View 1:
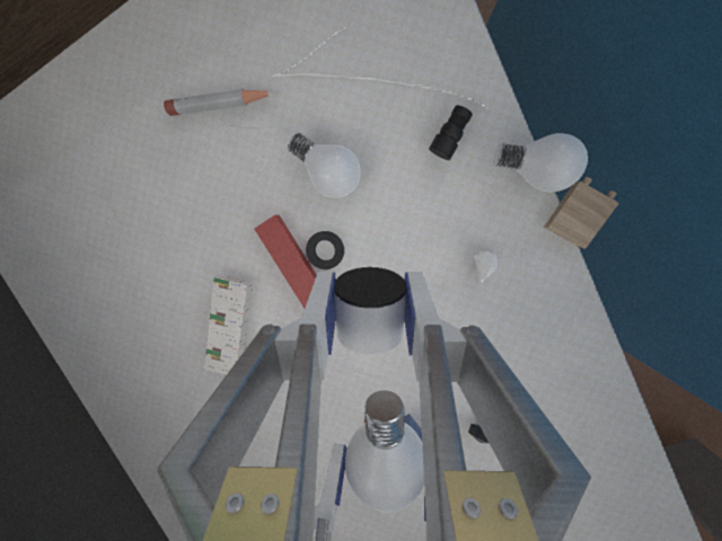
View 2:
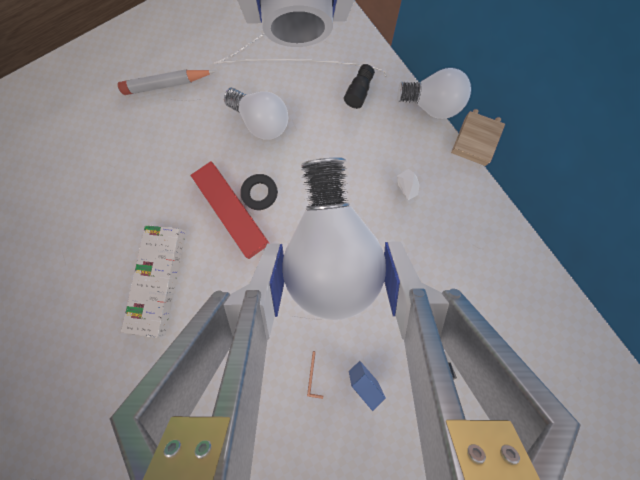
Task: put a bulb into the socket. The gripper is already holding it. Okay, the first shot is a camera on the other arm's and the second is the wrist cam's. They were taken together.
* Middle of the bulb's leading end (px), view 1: (384, 405)
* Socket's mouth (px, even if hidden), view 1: (369, 330)
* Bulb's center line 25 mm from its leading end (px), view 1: (384, 430)
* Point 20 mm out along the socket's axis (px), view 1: (369, 359)
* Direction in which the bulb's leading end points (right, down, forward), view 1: [-0.05, -0.88, -0.48]
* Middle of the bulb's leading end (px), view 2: (323, 161)
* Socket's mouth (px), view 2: (298, 28)
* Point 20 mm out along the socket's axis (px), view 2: (300, 71)
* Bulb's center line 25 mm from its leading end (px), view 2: (327, 206)
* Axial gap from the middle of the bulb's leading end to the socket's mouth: 64.3 mm
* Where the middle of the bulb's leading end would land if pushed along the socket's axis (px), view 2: (316, 34)
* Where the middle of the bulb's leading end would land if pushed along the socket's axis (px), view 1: (387, 324)
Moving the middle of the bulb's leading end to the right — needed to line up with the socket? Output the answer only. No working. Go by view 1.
No
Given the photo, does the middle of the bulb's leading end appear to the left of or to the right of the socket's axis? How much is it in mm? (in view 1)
Right, 9.3 mm
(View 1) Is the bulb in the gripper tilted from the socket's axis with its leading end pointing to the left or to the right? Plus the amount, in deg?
Left, 3°
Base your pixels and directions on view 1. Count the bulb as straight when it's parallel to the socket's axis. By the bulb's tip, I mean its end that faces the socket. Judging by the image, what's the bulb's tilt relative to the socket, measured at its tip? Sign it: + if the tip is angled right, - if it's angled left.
-3°
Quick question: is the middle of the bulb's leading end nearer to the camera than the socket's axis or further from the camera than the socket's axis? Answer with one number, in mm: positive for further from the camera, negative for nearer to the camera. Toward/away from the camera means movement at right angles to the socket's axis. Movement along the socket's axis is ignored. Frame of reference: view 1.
+5.5
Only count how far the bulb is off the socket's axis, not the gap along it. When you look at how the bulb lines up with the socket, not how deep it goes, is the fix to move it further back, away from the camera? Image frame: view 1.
No
